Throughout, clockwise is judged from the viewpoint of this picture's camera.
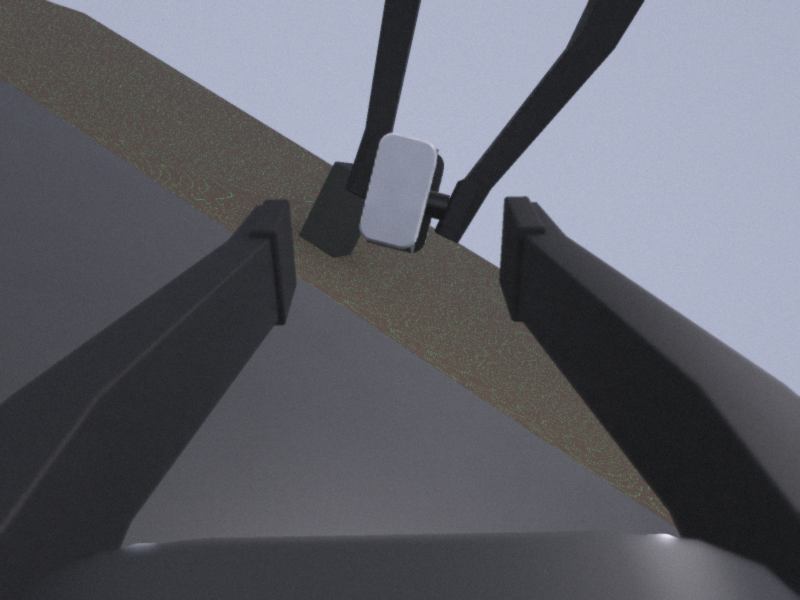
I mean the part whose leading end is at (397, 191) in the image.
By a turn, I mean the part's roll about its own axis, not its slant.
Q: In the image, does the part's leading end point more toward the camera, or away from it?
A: toward

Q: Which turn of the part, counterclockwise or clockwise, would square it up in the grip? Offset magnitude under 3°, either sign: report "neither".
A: clockwise
